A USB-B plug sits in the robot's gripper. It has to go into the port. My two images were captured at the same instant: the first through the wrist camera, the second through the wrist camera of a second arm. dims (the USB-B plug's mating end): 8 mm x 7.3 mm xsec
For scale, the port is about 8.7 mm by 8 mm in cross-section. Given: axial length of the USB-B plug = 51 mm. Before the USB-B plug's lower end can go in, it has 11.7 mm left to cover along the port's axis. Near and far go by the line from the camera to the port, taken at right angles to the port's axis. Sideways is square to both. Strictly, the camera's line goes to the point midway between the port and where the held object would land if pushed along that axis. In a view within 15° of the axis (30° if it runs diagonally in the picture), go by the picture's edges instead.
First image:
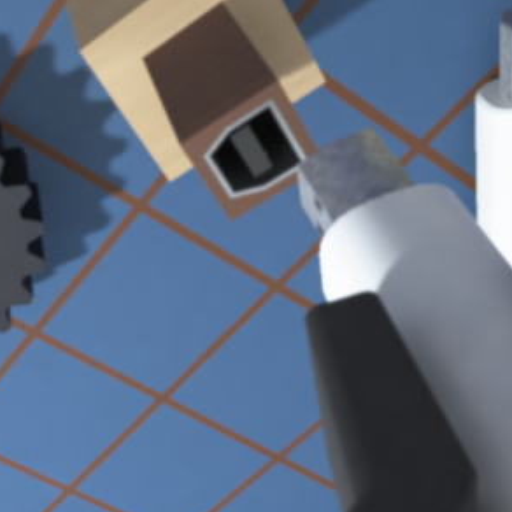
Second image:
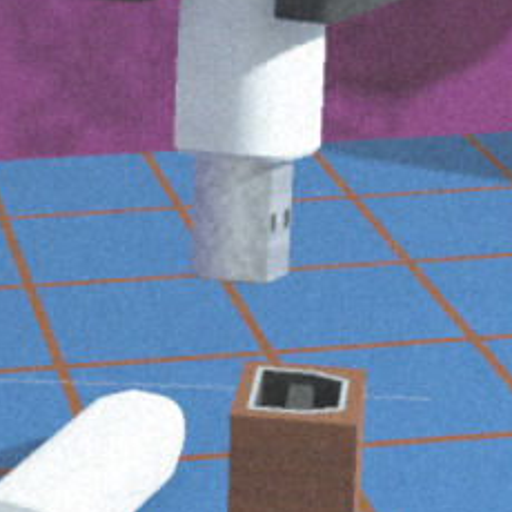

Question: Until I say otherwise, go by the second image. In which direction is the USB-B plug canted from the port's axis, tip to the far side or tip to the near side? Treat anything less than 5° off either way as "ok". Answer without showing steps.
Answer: near side
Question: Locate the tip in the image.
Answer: [241, 275]
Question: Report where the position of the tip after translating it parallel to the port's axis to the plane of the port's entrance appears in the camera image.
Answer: [238, 387]
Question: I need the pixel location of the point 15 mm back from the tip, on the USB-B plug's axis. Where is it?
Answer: [247, 119]
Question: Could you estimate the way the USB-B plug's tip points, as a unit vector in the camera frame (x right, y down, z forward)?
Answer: [-0.03, 0.99, 0.14]
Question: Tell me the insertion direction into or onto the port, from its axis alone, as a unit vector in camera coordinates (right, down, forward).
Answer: [0.02, 0.94, 0.33]
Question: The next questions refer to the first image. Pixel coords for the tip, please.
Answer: [334, 170]
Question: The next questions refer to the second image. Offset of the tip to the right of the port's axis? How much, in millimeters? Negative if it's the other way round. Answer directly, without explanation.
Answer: -5.9
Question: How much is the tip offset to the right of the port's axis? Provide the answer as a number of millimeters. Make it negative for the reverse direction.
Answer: -5.9
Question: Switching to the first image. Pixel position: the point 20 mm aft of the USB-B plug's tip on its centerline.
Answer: [424, 303]
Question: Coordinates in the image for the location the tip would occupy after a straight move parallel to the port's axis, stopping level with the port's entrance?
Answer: [301, 122]
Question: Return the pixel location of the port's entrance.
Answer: [253, 154]
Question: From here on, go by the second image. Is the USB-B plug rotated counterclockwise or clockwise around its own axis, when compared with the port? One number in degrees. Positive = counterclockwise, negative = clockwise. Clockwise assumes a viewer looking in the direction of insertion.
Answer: -16
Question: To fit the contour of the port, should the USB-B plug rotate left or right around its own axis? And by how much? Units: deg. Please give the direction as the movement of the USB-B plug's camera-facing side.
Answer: right, 16°
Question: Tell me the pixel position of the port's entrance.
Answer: [299, 391]
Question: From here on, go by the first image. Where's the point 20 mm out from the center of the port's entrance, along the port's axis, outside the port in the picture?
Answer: [303, 244]
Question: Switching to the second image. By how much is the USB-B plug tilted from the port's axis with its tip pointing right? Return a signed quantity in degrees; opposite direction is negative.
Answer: -1
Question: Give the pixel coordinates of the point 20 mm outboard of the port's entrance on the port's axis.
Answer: [306, 197]
